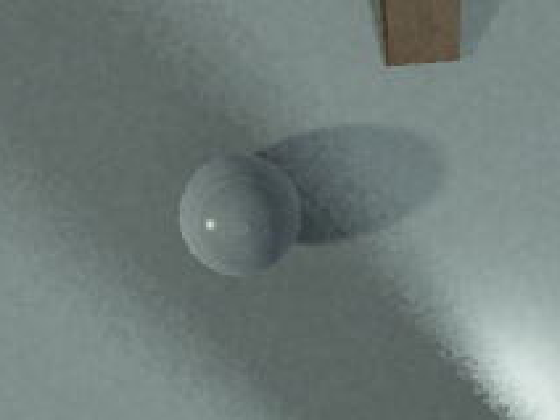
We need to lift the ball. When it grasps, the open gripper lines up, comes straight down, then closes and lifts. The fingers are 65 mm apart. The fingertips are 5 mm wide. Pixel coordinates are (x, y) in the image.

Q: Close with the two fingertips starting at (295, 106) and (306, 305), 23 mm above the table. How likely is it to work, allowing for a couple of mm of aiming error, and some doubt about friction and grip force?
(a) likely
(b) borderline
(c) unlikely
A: c
